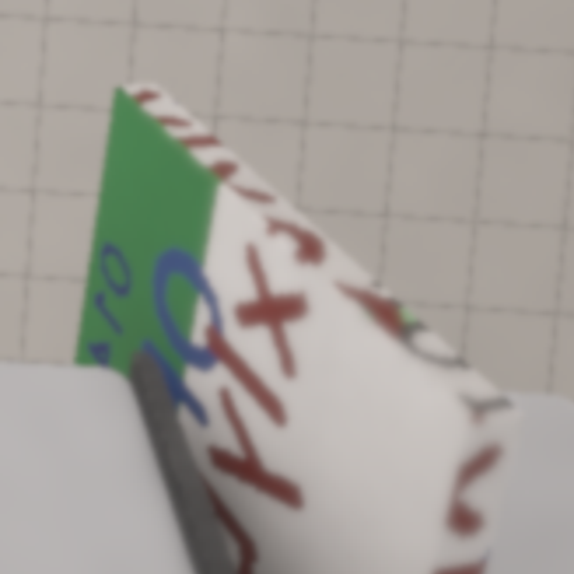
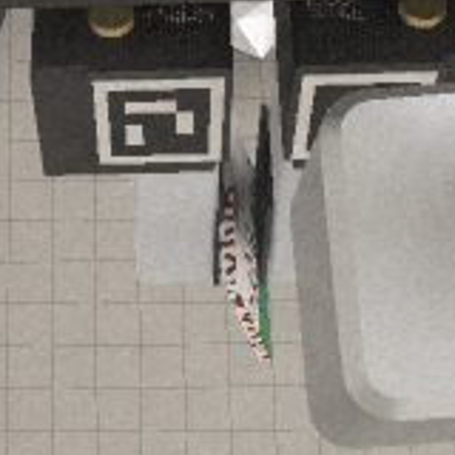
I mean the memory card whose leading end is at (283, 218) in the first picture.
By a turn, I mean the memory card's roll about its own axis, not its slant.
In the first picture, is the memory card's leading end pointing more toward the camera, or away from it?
toward

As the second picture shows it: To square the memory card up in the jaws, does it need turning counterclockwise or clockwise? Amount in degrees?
clockwise, 15.6°

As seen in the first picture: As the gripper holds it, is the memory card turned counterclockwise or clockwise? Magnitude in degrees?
counterclockwise, 15.6°
